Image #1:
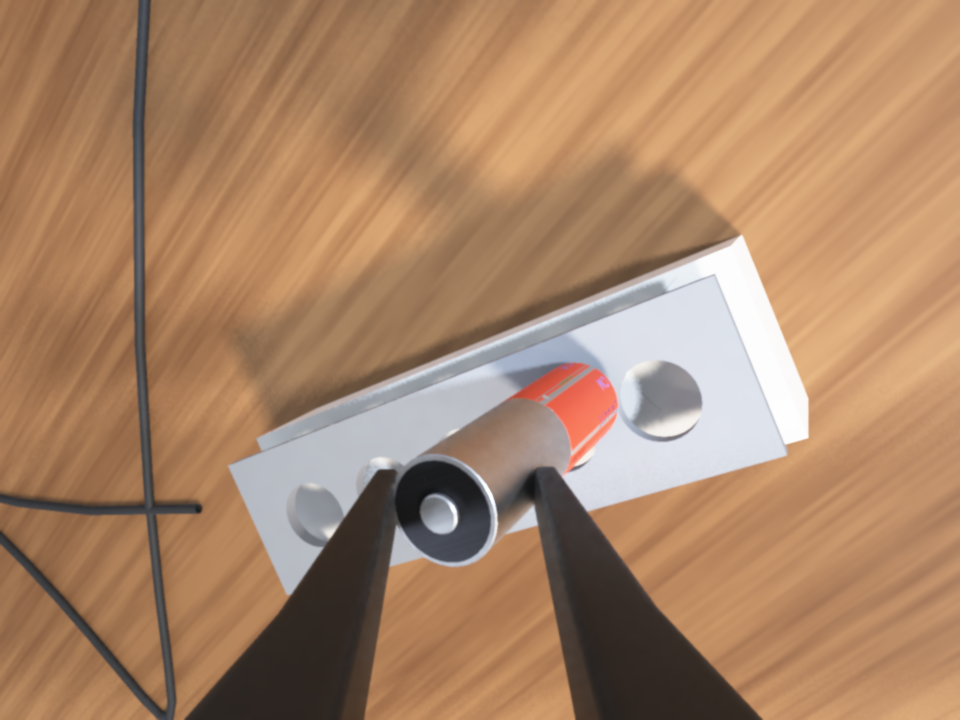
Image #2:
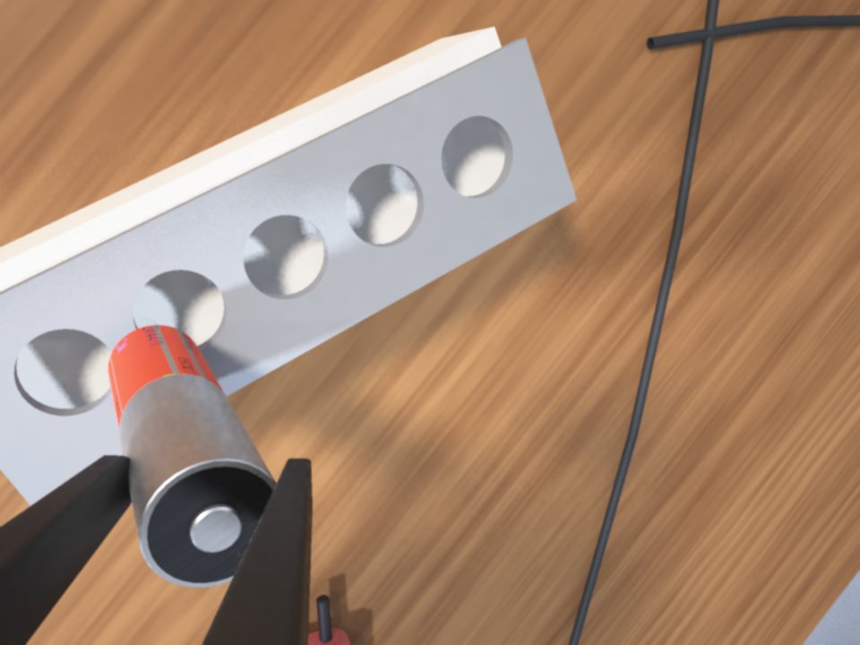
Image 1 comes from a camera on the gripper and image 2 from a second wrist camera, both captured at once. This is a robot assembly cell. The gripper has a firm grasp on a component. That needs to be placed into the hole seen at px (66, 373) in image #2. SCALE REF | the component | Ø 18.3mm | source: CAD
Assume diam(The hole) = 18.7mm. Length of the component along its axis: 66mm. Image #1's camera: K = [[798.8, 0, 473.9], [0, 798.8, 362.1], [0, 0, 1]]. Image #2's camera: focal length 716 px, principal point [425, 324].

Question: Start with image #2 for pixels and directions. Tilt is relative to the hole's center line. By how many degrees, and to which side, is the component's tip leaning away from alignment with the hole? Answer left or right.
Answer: 4 degrees, left
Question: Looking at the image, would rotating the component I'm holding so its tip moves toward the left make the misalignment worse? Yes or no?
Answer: Yes
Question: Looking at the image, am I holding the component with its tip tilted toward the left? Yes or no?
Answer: Yes
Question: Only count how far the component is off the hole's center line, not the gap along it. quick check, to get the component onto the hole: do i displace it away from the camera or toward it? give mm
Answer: away from the camera, 2.7 mm
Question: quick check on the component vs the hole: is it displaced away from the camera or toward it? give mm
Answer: toward the camera, 2.7 mm
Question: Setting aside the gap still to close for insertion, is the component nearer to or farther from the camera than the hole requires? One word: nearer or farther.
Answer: nearer
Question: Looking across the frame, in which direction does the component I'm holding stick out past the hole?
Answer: To the right.
